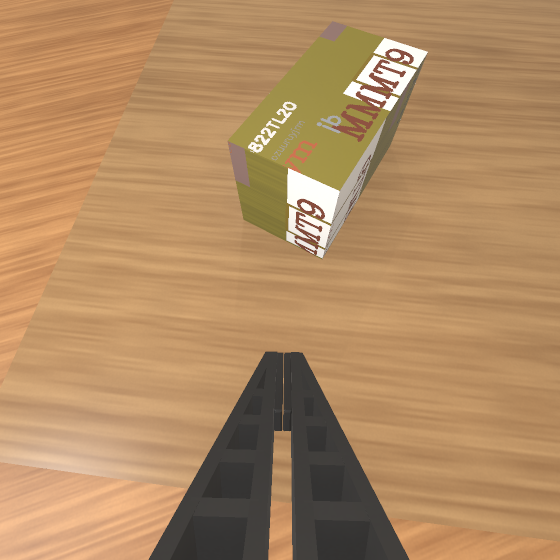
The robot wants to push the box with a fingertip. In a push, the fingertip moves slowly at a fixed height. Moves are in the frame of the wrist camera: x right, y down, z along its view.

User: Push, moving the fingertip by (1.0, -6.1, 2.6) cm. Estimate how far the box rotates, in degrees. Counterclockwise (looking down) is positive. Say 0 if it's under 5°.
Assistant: 0

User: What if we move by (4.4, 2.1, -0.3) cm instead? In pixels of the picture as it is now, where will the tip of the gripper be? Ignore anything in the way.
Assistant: (410, 423)
